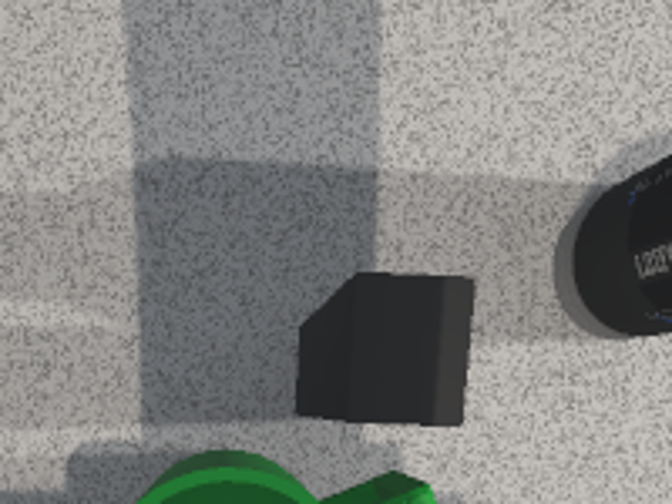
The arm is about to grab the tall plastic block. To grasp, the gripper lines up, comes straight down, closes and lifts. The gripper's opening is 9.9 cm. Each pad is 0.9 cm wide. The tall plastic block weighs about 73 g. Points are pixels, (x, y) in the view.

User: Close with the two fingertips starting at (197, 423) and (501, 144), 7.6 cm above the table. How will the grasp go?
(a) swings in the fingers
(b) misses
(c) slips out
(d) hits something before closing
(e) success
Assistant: c
